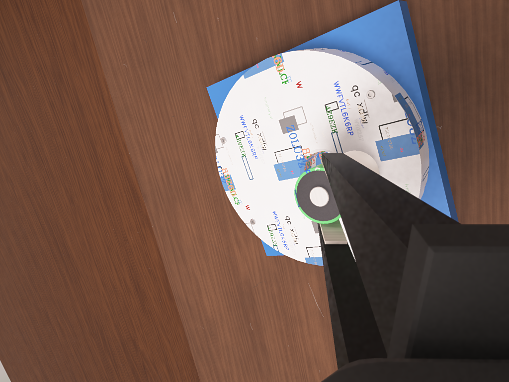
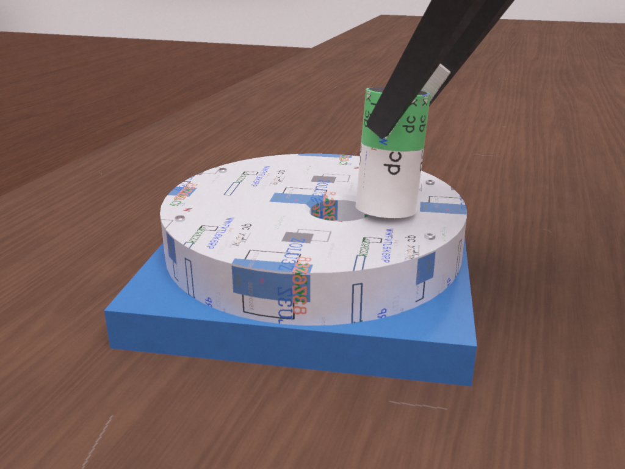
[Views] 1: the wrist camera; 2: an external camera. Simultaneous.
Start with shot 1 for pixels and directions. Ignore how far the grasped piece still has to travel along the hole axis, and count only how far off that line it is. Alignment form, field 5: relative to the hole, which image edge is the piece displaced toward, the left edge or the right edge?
Right edge
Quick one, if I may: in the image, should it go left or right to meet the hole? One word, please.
left
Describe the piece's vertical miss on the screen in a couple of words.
Too far up
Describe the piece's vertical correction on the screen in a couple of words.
Move it down
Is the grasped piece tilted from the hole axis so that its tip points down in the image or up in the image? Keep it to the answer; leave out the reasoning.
down
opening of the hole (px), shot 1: [323, 173]
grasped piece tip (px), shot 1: [355, 173]
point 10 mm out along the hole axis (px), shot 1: [316, 179]
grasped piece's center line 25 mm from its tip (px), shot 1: [339, 183]
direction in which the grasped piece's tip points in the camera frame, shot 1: [0.54, -0.24, 0.81]
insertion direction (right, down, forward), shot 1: [0.54, -0.35, 0.76]
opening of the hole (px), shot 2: [339, 207]
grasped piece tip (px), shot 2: [385, 209]
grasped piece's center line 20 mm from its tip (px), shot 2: [390, 163]
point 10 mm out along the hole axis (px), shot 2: [340, 185]
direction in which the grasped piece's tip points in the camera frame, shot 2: [-0.06, 0.94, 0.33]
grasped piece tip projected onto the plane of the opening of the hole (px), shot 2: [385, 212]
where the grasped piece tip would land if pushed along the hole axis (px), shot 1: [356, 172]
